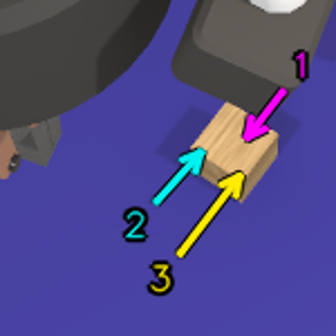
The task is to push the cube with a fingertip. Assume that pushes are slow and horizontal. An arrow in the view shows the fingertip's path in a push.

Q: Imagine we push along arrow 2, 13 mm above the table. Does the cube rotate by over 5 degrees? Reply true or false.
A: true
